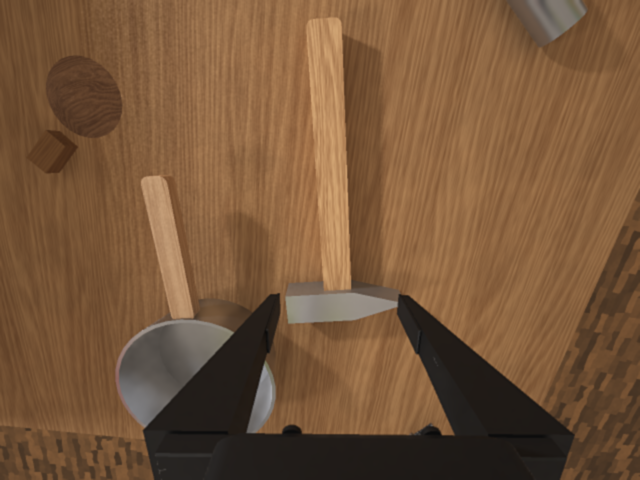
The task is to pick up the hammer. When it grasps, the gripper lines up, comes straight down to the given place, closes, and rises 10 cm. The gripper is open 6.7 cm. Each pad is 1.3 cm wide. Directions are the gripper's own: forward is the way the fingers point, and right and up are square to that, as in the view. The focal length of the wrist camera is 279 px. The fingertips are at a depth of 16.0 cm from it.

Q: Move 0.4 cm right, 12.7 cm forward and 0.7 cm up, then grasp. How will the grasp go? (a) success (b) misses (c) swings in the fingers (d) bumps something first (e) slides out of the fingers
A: c

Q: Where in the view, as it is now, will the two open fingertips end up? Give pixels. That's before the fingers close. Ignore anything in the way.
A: (301, 232) and (369, 233)

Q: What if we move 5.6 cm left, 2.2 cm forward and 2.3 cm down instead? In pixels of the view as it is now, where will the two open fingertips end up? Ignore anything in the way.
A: (202, 315) and (302, 316)

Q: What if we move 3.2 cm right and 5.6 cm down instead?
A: (333, 382) and (440, 383)

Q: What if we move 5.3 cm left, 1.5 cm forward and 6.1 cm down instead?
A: (209, 371) and (307, 372)

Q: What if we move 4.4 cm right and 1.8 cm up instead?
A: (358, 274) and (480, 275)
